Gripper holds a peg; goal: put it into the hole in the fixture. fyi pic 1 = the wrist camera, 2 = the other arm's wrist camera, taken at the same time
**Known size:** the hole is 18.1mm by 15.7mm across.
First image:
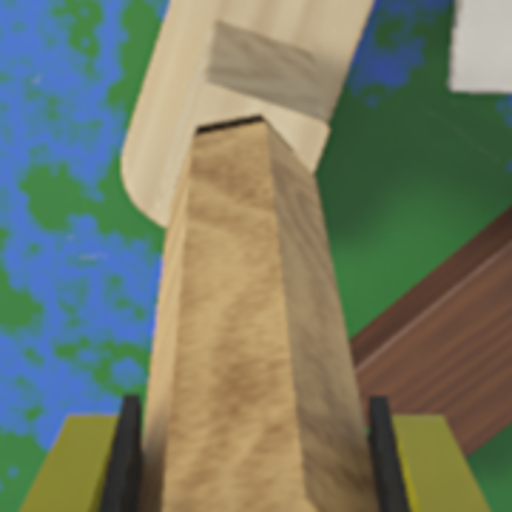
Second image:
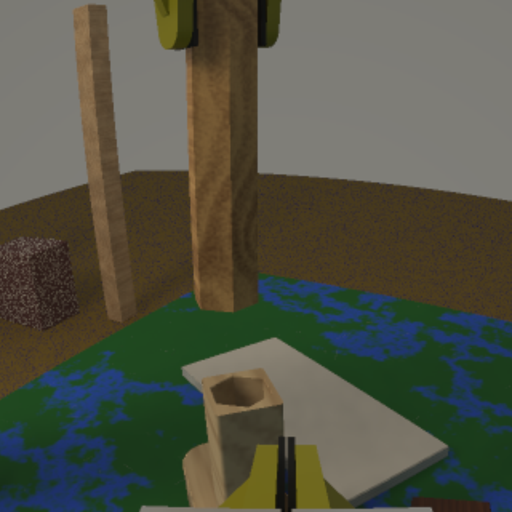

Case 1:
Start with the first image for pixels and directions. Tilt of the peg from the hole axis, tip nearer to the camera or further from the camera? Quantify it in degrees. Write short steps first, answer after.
If it were straight, the peg would be seen about 17° from end-on
It's seen about 18° from end-on
Its rear end leans 18 - 17 = 1° further from the camera, so its tip points nearer to the camera
So: 1° nearer
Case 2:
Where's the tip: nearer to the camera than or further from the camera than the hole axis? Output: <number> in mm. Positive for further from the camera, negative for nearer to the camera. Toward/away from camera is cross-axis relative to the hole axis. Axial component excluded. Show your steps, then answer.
The first image: tip at [241, 189], hole at [240, 174]
The second image: tip at [226, 299], hole at [240, 390]
Let g be the gap along the axis, d the offset away from the first image's camera, and s the offset to the right in the first image
s ≈ 0.3 mm
In the first image it looks 1.9 mm out along the axis: 0.28 g + 0.96 d = 1.9
In the second image it looks 24.5 mm out along the axis: 0.86 g - 0.45 d + 0.24 s = 24.5
Solving: g = 25.5 mm, d = -5.5 mm
So: -5.5
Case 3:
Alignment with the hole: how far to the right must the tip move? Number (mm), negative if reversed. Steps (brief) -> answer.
Tip at [241, 189], hole at [240, 174]
Gap along the axis ≈ 25.5 mm
Pushed straight in, it lands at [244, 136]
Its miss has a component of 2.0 px to the right
Scale that way ≈ 7.17 px/mm
Offset = 2.0 / 7.17 = 0.3 mm
So: -0.3
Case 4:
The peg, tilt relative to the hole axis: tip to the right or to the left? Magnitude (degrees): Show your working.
Tip at [241, 189]
50 mm back along its center line: [248, 368]
If it were straight, that would be at [234, 355]
The difference has a component of 14.4 px to the right
At about 11.49 px/mm, that's 14.4 / 11.49 = 1.3 mm
Its rear end leans asin(1.3 / 50) = 1° that way, so its tip points to the left
So: 1° left
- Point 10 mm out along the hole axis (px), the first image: [239, 194]
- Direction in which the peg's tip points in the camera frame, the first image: [0.00, -0.38, 0.93]
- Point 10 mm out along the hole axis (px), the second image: [238, 358]
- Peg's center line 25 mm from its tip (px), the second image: [223, 209]
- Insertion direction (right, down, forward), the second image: [0.03, 0.86, 0.51]
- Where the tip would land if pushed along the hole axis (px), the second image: [232, 382]
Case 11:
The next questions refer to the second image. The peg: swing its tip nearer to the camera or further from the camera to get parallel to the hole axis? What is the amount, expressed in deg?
1° nearer
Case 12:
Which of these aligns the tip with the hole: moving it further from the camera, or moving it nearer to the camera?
Nearer
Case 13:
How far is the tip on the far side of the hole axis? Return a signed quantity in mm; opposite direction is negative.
4.9
